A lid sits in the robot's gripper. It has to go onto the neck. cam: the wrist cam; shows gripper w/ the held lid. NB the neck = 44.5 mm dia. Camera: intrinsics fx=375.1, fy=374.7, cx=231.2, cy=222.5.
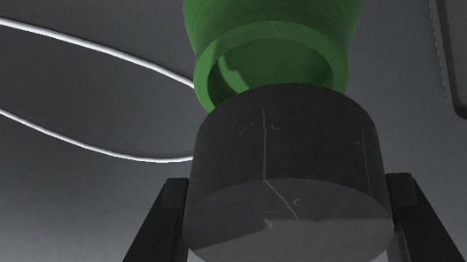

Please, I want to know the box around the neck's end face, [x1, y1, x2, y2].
[196, 27, 345, 133]

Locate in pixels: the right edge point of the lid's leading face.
(375, 154)

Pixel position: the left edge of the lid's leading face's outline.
(196, 157)

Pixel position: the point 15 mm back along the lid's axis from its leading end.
(283, 200)

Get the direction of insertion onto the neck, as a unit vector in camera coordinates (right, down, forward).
[0.05, -0.92, 0.38]

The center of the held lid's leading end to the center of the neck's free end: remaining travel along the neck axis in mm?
20.4 mm

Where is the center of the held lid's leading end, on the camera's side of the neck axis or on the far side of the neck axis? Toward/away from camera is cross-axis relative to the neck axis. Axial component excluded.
Far side

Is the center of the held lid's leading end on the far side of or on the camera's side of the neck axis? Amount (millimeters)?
3.3 mm to the far side

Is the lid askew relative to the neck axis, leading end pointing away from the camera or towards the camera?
Away

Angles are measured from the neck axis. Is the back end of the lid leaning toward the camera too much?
Yes
